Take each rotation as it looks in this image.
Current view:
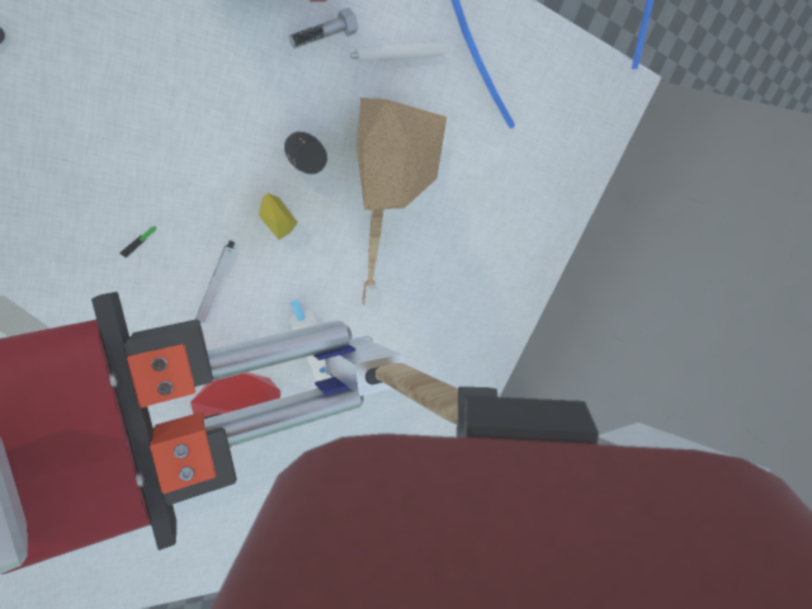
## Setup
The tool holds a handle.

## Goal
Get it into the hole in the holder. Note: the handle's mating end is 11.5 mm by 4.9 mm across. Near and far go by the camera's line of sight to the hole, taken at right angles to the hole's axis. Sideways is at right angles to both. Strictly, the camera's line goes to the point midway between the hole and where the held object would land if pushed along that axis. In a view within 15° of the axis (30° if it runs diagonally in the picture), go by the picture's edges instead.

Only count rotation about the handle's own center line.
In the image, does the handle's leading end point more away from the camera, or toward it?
Away
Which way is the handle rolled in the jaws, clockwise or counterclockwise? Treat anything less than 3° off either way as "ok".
ok
